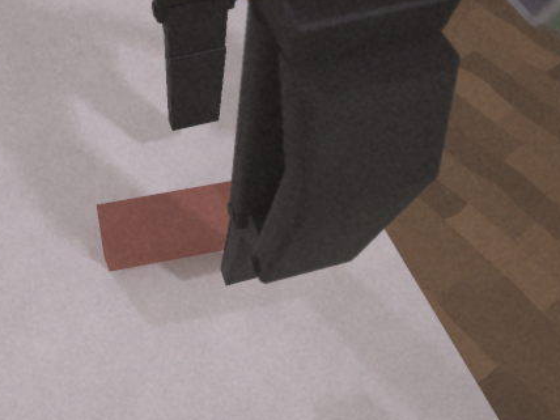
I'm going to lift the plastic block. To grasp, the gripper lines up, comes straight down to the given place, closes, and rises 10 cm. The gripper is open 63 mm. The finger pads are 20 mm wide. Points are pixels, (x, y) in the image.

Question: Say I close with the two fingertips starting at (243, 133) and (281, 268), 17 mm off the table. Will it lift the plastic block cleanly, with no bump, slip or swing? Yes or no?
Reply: No
